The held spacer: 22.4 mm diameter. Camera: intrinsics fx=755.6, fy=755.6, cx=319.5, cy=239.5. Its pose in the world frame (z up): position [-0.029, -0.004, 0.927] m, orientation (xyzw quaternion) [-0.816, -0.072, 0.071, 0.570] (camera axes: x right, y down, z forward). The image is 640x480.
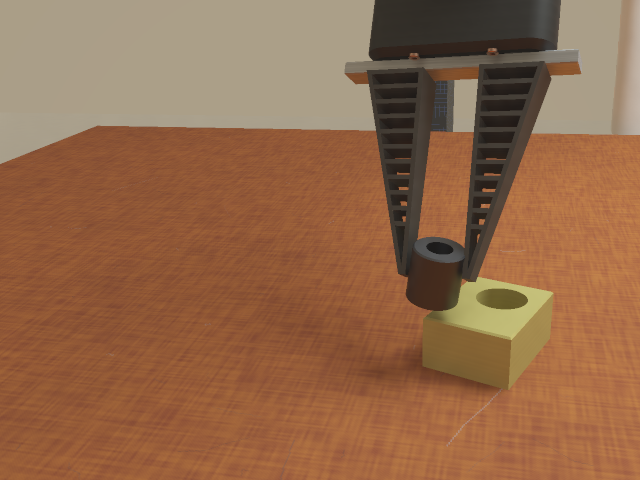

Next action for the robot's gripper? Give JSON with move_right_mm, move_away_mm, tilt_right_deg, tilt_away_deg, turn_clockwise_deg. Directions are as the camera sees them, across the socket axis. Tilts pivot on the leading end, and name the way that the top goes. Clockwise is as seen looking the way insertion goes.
{"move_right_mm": 29.9, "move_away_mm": 21.5, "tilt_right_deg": -7, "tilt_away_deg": 6, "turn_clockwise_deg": 0}
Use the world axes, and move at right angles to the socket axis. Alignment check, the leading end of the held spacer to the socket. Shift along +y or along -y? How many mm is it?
21.7 mm +y
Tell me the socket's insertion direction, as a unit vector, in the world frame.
[0.00, 0.00, -1.00]
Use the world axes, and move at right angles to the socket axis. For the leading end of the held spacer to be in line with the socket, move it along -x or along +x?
+x
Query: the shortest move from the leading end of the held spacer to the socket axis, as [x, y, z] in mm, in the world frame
[29.9, 21.7, 0.0]
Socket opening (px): (501, 298)
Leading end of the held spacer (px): (431, 296)
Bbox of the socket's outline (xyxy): [475, 288, 528, 309]
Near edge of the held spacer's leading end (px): (429, 310)
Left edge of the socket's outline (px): (475, 297)
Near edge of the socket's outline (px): (502, 309)
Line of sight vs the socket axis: 65.9°
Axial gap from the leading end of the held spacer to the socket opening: 8.9 mm
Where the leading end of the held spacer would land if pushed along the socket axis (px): (431, 315)
